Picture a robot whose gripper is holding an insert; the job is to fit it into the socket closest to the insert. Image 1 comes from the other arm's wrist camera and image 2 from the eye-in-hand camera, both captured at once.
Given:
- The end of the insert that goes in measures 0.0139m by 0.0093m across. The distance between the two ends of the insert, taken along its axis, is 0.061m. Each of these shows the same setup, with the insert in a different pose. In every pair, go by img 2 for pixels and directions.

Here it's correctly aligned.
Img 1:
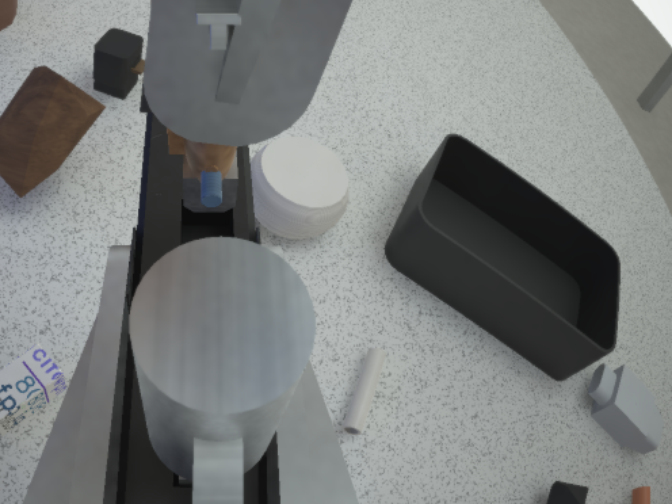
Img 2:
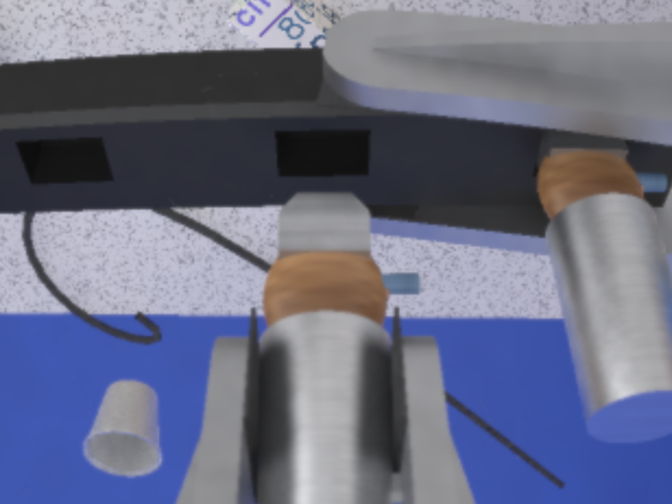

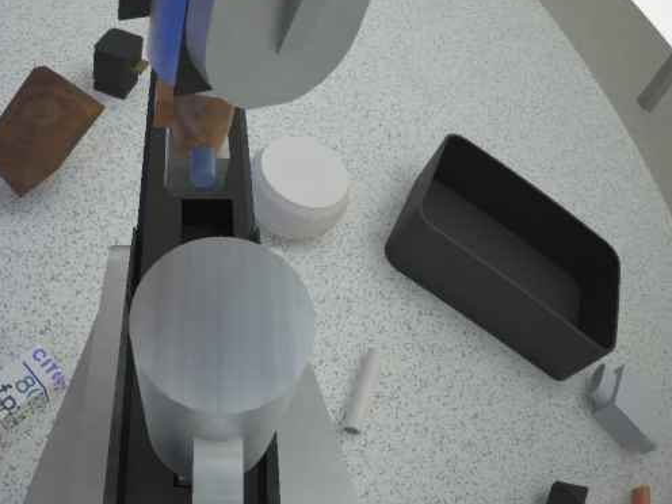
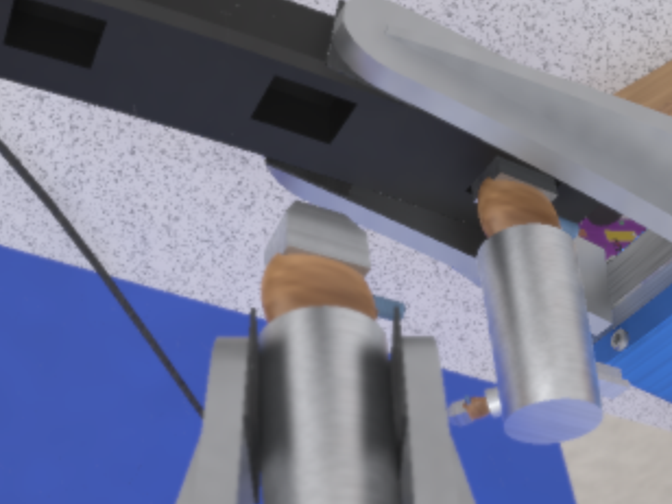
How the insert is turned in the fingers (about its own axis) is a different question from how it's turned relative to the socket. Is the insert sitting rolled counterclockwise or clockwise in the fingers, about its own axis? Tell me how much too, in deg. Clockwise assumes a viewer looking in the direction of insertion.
25° clockwise
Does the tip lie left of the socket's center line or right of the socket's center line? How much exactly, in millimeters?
2 mm right
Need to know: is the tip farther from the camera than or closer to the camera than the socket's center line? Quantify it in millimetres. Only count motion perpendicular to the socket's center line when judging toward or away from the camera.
5 mm farther
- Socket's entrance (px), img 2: [303, 110]
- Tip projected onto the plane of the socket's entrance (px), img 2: [313, 130]

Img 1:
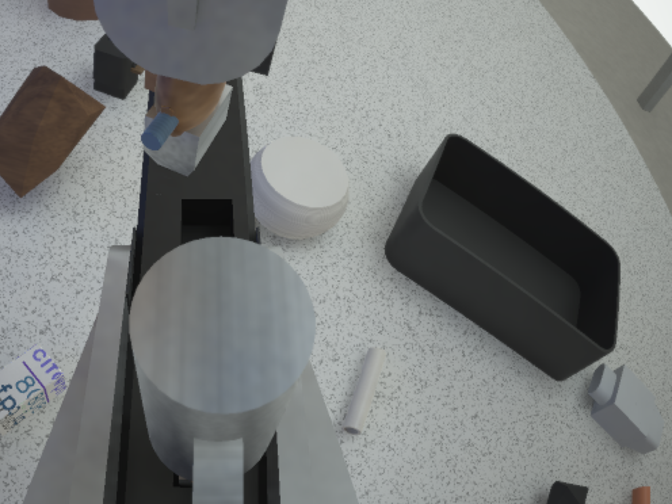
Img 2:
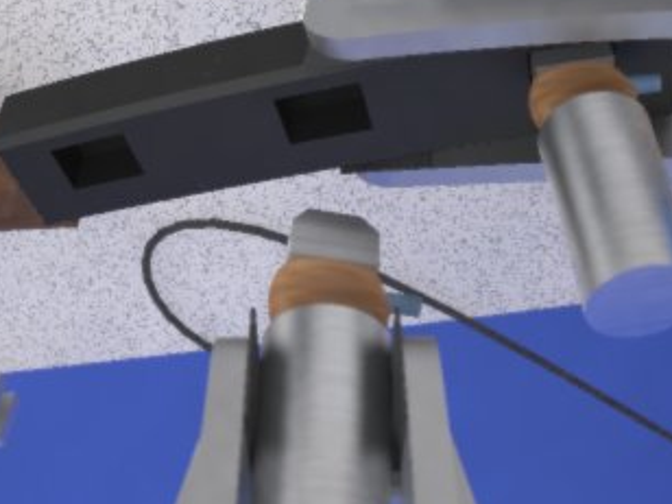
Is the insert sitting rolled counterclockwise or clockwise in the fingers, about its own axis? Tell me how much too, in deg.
11° clockwise
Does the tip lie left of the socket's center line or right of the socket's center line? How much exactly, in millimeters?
1 mm right
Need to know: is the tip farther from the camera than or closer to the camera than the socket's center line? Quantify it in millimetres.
5 mm farther
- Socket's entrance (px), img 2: [323, 114]
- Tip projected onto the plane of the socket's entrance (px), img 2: [330, 133]

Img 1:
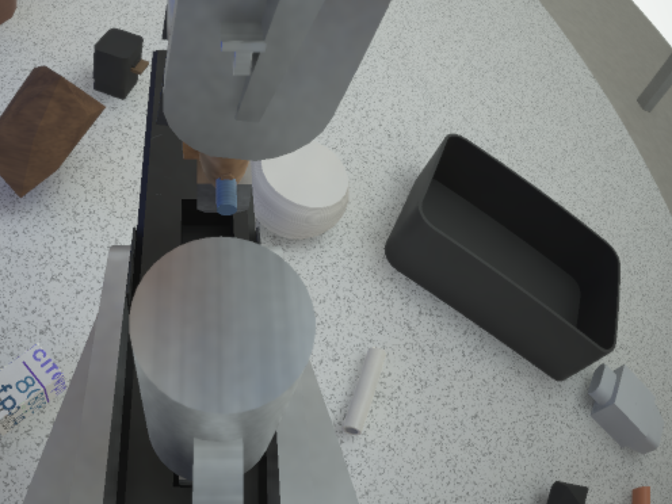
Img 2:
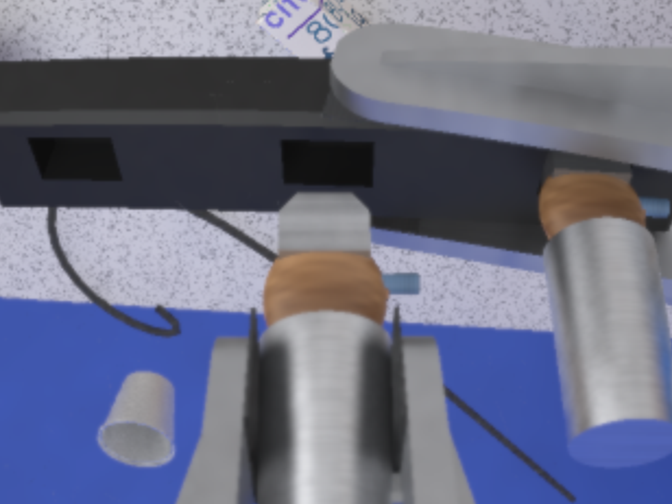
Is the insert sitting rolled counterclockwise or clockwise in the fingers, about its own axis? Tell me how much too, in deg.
0°
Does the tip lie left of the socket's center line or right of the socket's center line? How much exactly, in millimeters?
0 mm
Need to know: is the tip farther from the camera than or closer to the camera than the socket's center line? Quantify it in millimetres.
2 mm closer
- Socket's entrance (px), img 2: [327, 163]
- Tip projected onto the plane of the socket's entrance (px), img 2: [327, 154]

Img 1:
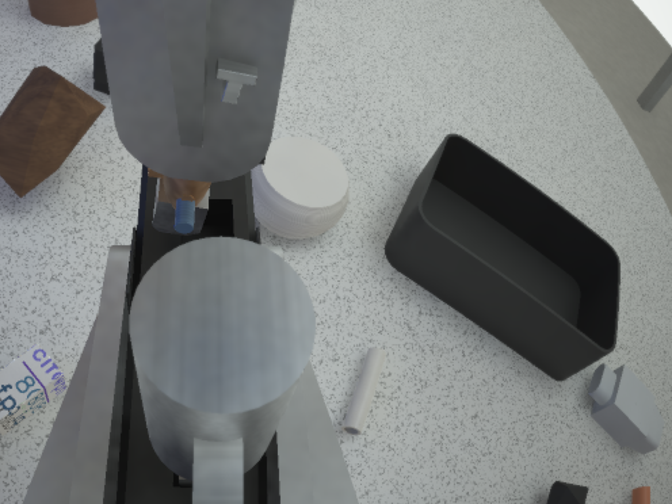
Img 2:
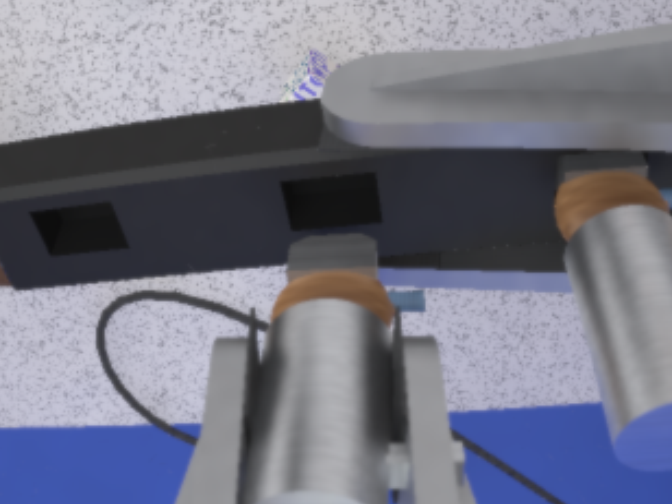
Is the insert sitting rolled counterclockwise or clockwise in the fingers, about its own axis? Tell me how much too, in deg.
5° counterclockwise
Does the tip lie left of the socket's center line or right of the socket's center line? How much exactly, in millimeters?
1 mm right
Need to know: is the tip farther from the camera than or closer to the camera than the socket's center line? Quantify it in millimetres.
7 mm farther
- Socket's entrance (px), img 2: [332, 202]
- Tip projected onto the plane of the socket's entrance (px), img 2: [337, 233]
